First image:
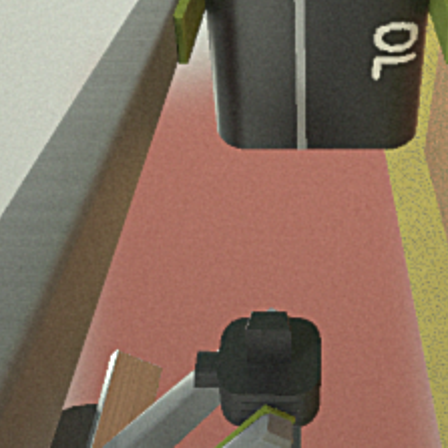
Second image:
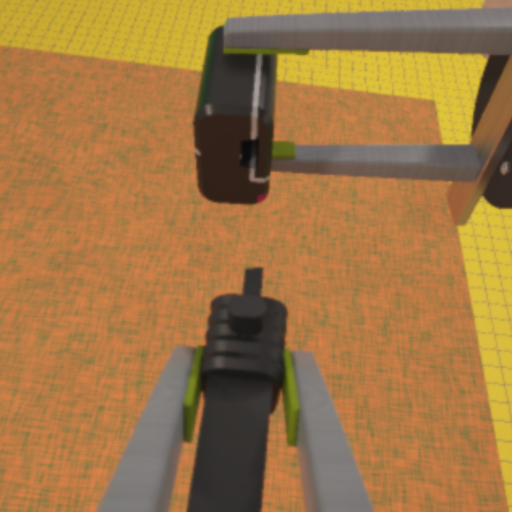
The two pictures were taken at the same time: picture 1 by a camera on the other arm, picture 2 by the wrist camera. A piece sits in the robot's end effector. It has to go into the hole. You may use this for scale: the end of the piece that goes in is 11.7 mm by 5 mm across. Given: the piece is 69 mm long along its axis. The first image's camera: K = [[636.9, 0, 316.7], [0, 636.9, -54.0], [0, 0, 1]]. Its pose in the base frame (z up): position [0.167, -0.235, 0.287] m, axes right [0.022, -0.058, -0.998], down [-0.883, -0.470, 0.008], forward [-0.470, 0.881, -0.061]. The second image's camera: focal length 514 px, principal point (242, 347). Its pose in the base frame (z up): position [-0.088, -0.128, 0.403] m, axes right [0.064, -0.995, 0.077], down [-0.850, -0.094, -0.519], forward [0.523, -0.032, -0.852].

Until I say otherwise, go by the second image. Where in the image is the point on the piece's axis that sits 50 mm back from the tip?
(233, 449)
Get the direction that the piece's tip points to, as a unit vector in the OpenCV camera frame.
[0.11, -0.85, 0.51]
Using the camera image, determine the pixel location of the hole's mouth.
(249, 154)
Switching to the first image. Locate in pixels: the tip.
(268, 320)
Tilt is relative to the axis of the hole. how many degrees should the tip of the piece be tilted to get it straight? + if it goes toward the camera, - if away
-2°
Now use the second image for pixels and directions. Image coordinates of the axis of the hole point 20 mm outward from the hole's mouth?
(245, 194)
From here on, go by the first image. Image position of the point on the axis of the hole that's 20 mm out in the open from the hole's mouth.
(297, 193)
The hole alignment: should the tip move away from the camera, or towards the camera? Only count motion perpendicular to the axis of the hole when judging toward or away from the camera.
away
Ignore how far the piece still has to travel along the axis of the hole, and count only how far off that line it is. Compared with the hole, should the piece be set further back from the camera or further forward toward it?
Further back
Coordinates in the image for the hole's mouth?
(296, 129)
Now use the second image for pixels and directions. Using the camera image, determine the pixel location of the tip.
(253, 279)
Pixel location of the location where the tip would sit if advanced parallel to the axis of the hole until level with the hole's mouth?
(263, 135)
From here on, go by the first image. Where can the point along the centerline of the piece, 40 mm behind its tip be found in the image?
(272, 398)
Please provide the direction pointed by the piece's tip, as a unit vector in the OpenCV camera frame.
[0.01, -0.86, -0.51]
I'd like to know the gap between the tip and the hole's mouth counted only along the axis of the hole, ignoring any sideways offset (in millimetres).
61.9 mm
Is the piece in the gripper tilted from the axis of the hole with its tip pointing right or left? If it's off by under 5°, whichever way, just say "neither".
neither
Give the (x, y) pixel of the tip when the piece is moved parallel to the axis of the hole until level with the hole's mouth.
(258, 145)
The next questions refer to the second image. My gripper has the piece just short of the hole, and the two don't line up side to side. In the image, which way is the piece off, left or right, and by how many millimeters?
Right, 4.5 mm
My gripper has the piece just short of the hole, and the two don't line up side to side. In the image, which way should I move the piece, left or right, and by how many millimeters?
Left, 4.5 mm
